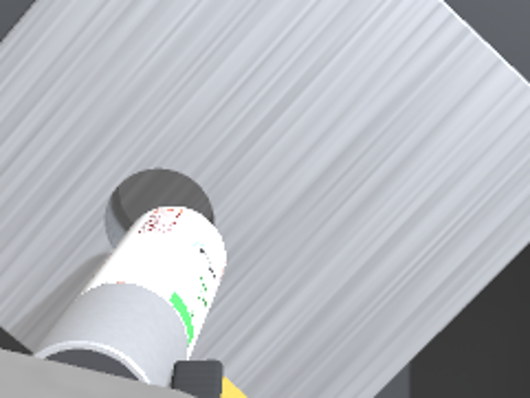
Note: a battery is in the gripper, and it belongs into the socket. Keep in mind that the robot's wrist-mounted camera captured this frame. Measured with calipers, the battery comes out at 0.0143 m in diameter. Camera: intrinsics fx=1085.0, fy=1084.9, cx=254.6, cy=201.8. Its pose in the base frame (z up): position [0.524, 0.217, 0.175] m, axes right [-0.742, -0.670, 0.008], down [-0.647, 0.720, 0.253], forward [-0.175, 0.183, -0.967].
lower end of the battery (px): [174, 255]
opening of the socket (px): [159, 222]
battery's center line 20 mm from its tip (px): [146, 305]
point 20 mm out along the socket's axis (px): [147, 264]
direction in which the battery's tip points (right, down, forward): [0.10, -0.25, 0.96]
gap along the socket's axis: 9.4 mm
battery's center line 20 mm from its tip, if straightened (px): [163, 305]
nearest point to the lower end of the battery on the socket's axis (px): [154, 240]
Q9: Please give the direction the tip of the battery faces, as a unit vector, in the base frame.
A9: [-0.08, -0.07, -0.99]
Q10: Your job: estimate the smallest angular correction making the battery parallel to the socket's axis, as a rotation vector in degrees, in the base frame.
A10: [4, -5, 0]
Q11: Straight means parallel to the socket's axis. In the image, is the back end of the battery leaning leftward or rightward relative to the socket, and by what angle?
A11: Leftward, 6°
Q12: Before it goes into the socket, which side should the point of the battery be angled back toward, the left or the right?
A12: It should be angled back toward the left.
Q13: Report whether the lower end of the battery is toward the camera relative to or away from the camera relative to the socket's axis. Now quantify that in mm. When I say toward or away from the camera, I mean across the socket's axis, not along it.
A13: 1.4 mm away
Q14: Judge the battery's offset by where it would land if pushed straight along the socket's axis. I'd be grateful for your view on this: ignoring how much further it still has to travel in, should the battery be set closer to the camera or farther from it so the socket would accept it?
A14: closer
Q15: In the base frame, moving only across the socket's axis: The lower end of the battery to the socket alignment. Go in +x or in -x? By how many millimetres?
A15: 3.5 mm +x
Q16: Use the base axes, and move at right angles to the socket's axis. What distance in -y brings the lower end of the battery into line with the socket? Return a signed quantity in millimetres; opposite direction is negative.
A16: -0.2
